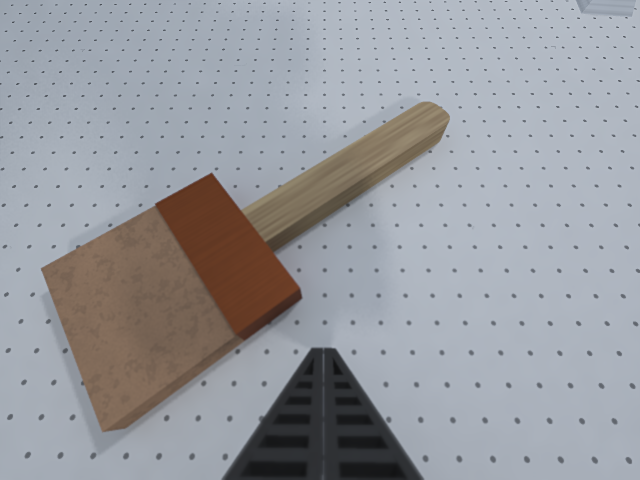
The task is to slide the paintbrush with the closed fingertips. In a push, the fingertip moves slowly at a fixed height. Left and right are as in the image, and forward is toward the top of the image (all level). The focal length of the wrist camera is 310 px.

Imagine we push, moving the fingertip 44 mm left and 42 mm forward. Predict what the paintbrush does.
It slides, and turns clockwise by about 20° (seen from above).
